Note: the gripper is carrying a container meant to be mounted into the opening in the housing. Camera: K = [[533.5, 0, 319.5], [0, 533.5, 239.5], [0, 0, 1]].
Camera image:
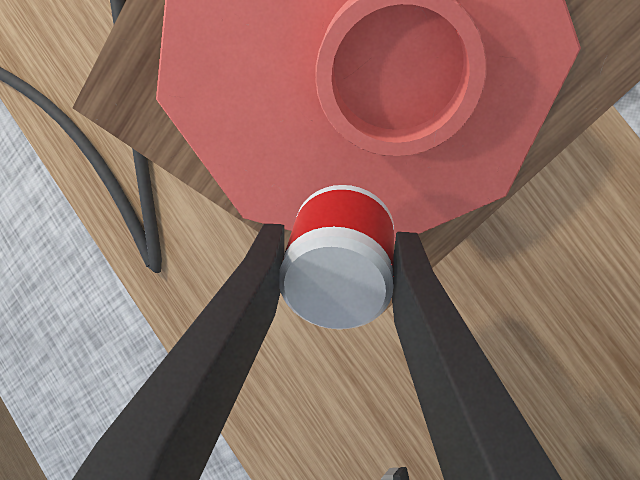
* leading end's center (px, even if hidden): (344, 226)
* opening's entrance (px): (399, 77)
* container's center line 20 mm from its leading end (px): (339, 260)
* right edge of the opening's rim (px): (468, 76)
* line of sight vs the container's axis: 31 degrees
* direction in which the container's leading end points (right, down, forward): [0.12, -0.53, 0.84]
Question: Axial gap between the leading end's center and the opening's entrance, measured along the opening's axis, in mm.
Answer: Unclear from nearly end-on: probably 1 to 18 mm. A look from the side would settle it.
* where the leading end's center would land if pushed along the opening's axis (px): (346, 213)
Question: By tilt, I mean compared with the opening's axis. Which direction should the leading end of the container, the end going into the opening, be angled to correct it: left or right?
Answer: left
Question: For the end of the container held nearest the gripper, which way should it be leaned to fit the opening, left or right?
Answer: right
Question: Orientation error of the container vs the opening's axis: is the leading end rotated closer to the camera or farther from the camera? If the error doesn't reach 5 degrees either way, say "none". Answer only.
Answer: none
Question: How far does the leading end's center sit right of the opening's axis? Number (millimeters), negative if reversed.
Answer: -17
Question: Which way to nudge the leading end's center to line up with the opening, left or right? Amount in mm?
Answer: 17 mm right
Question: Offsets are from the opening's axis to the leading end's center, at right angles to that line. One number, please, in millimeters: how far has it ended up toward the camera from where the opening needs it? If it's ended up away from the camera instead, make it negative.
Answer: -45 mm
